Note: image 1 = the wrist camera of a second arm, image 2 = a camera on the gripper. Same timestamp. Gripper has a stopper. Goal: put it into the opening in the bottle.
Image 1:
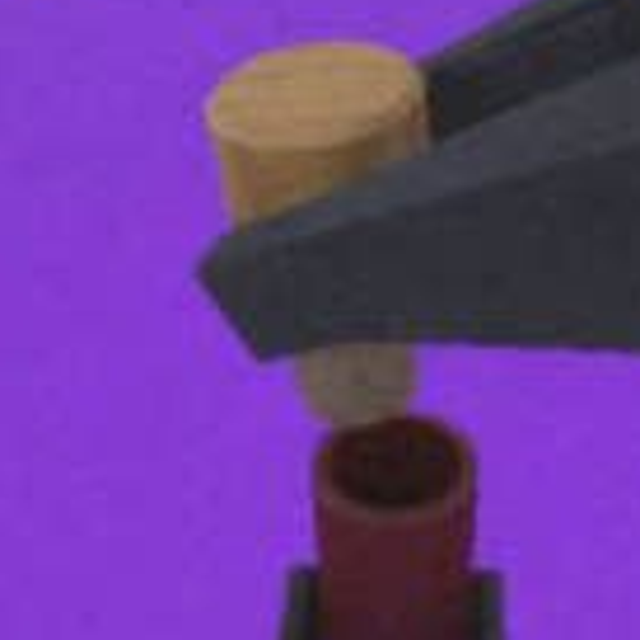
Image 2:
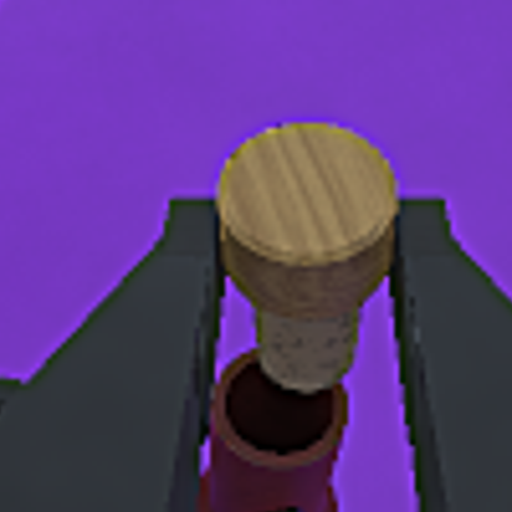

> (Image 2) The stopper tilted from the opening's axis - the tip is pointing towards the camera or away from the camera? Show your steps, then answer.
Tip at x=307, y=348
30 mm back along its center line: x=307, y=233
If it were straight, that would be at x=325, y=246
The difference has a component of 10.5 px away from the camera
At about 6.66 px/mm, that's 10.5 / 6.66 = 1.6 mm
Its rear end leans asin(1.6 / 30) = 3° that way, so its tip points towards the camera
Final answer: towards
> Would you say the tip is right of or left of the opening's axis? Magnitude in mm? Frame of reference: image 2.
2.6 mm right
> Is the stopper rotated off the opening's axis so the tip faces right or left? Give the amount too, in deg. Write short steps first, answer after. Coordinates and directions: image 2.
Tip at x=307, y=348
30 mm back along its center line: x=307, y=233
If it were straight, that would be at x=325, y=246
The difference has a component of 20.0 px left
At about 7.9 px/mm, that's 20.0 / 7.9 = 2.5 mm
Its rear end leans asin(2.5 / 30) = 5° that way, so its tip points right
Final answer: 5° right
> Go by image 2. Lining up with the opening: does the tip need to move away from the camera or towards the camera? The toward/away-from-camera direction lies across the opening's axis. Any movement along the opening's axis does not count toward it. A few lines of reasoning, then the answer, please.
Image 2: tip at x=307, y=348, opening at x=280, y=404
Image 1: tip at x=358, y=384, opening at x=394, y=461
Let g be the gap along the axis, d the offset away from image 2's camera, and s the offset to the right in image 2
s ≈ 2.6 mm
In image 2 it looks 8.8 mm out along the axis: 0.4 g + 0.92 d - 0.02 s = 8.8
In image 1 it looks 9.3 mm out along the axis: 0.73 g + 0.34 d + 0.59 s = 9.3
Solving: g = 7.7 mm, d = 6.3 mm
Final answer: towards
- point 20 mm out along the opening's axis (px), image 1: x=393, y=327
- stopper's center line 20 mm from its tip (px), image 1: x=337, y=248
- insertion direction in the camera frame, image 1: [0.00, 0.69, 0.73]
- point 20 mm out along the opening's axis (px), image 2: x=288, y=347
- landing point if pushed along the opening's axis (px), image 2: x=303, y=370
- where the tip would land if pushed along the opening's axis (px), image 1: x=360, y=432
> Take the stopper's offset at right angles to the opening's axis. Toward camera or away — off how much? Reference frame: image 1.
5.4 mm away from the camera.
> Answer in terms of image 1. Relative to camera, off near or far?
Far
